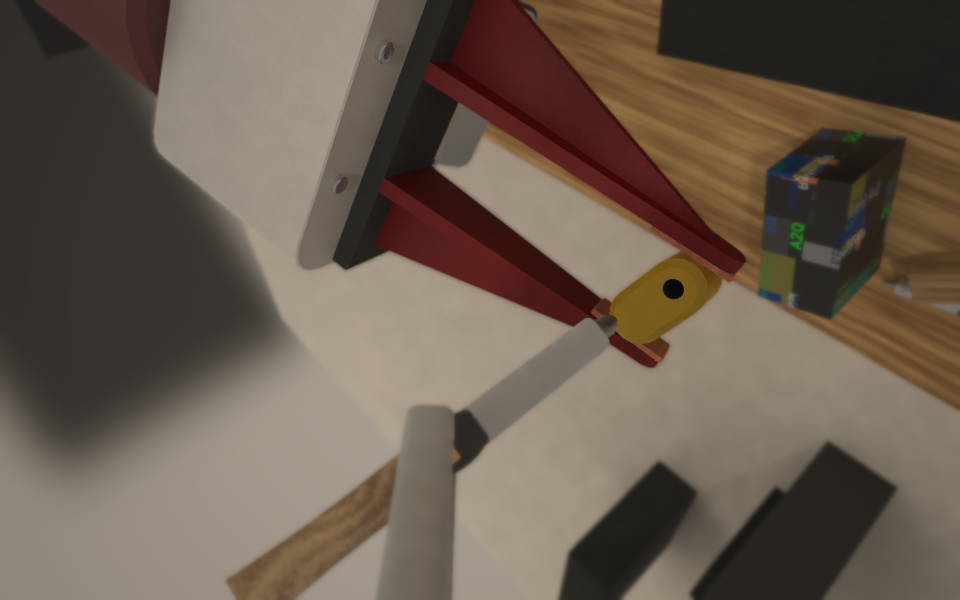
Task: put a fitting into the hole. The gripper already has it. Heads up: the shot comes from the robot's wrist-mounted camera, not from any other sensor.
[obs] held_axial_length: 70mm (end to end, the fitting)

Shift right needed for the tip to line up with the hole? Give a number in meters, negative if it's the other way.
0.0025

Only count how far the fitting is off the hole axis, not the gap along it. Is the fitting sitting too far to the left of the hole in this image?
Yes

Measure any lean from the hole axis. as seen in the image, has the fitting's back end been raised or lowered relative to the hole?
it's been lowered.

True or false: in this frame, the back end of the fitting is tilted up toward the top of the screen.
False

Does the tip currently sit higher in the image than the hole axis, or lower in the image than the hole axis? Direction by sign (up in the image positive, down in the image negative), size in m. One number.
0.0001

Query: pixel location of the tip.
(613, 320)

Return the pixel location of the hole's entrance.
(673, 289)

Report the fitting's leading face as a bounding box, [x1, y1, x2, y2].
[608, 314, 617, 325]

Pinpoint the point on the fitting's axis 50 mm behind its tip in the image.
(383, 496)

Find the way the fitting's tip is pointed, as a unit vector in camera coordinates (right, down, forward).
[0.73, -0.46, 0.51]

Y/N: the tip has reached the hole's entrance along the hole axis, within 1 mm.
No

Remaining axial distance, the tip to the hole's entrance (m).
0.0288 m

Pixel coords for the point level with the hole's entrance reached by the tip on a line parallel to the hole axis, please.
(661, 287)

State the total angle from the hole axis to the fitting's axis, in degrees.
24°
